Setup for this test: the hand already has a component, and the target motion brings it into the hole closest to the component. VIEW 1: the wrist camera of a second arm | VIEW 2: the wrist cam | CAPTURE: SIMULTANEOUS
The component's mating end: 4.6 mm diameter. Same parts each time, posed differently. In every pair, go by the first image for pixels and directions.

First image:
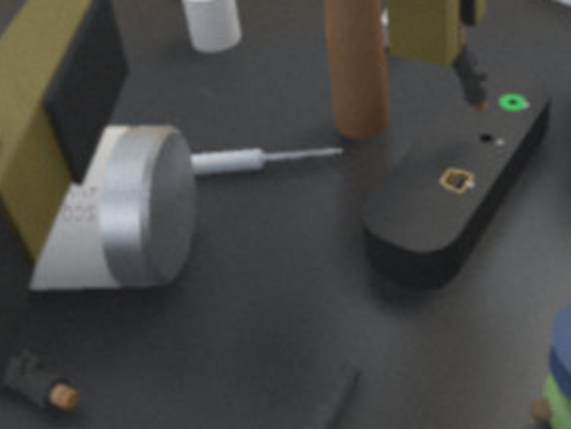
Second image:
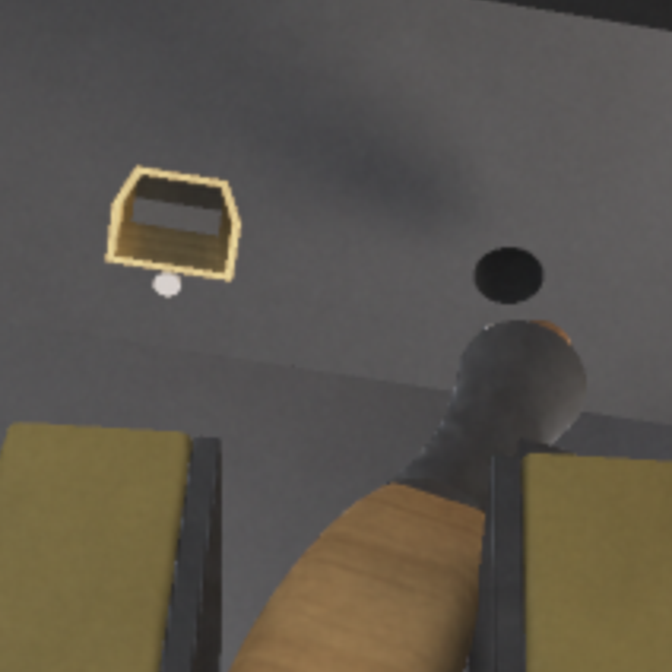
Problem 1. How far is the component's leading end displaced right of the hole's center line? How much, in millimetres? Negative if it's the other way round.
-2.1
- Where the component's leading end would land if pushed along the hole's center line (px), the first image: (480, 133)

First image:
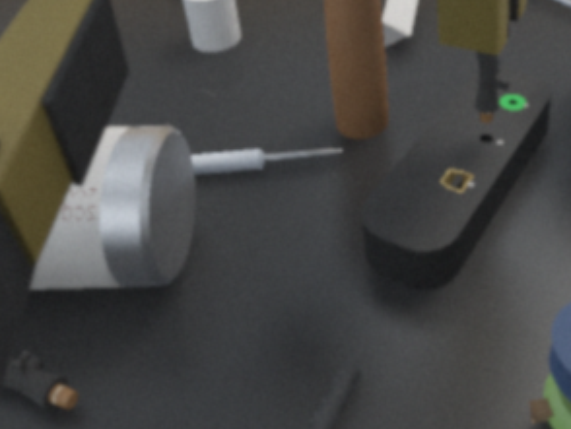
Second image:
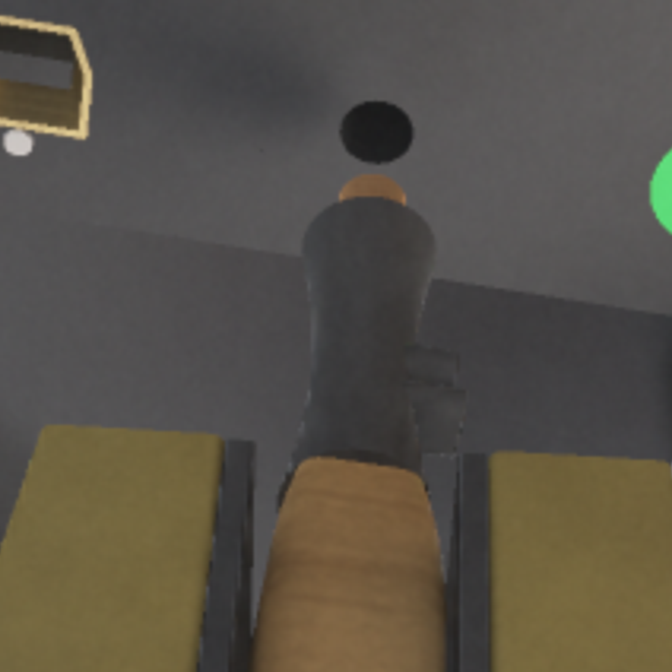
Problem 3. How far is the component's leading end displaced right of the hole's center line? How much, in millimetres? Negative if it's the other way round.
-0.2
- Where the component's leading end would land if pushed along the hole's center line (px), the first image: (485, 138)

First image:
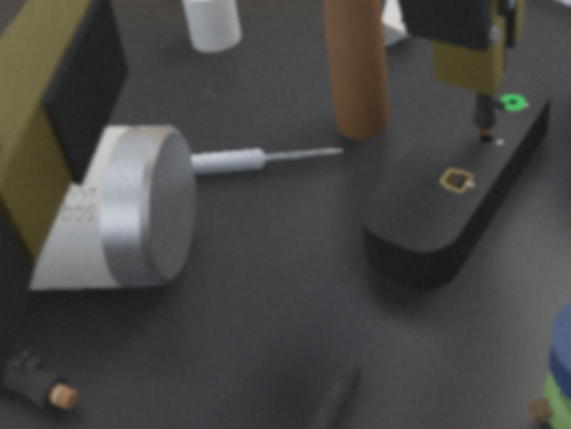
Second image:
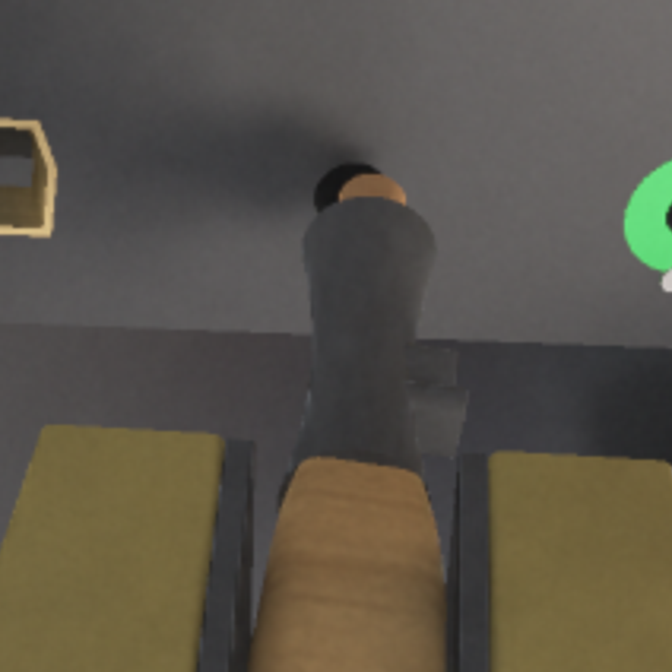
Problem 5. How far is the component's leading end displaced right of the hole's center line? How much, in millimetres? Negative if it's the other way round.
-0.7
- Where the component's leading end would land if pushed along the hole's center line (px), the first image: (484, 136)

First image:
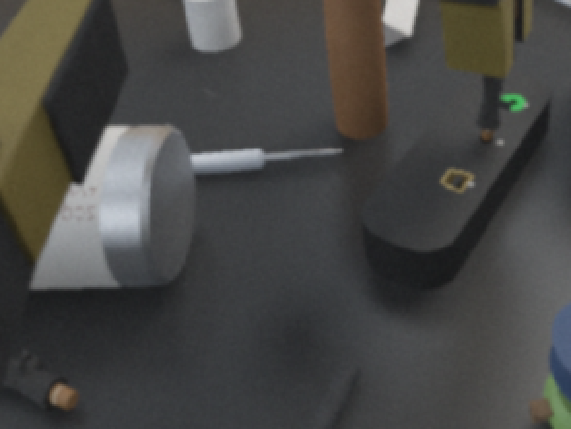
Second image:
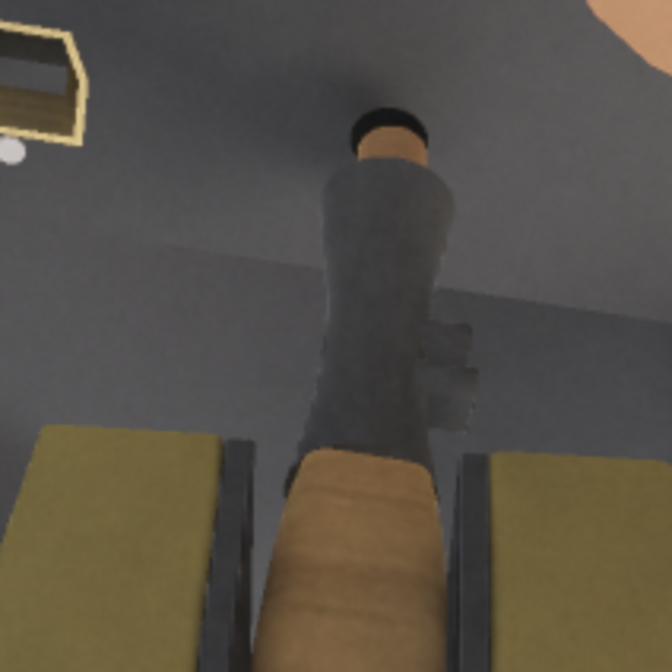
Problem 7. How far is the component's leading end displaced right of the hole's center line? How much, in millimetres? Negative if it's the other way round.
+0.2
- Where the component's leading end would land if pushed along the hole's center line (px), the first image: (487, 138)
